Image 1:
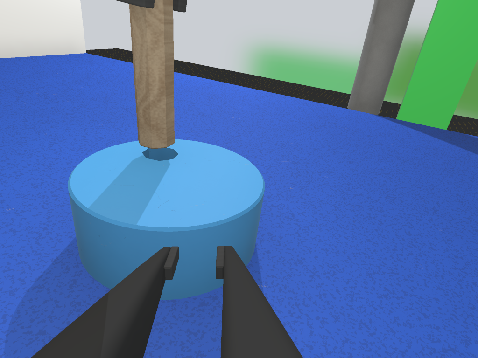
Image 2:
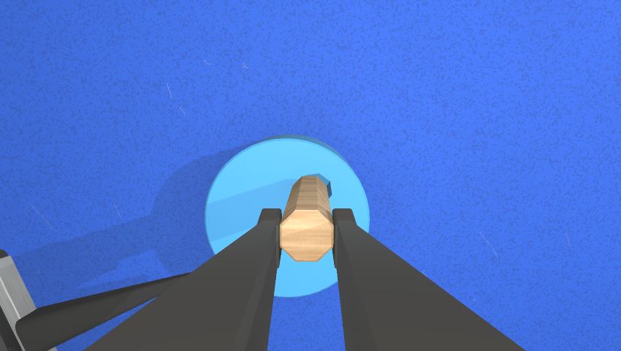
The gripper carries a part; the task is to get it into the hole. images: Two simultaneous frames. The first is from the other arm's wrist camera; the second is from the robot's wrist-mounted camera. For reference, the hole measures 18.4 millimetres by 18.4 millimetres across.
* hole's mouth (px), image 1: x=160, y=153
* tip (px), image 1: x=156, y=142
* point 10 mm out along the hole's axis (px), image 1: x=160, y=136
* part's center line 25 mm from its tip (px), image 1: x=154, y=96
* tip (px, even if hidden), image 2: x=309, y=192
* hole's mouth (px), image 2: x=314, y=190
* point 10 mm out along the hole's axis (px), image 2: x=314, y=194
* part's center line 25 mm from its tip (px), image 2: x=308, y=202
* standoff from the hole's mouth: 7 mm
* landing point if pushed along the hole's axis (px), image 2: x=309, y=189
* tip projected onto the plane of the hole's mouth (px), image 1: x=156, y=154
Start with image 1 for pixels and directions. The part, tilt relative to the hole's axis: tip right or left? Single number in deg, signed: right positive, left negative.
1
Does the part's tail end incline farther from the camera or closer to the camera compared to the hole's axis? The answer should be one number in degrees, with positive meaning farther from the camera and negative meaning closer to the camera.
1
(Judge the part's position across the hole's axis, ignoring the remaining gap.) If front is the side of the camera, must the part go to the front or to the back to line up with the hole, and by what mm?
To the back, 2 mm.
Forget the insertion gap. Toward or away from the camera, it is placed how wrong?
Too much toward the camera
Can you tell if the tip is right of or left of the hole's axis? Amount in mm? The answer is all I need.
2 mm left
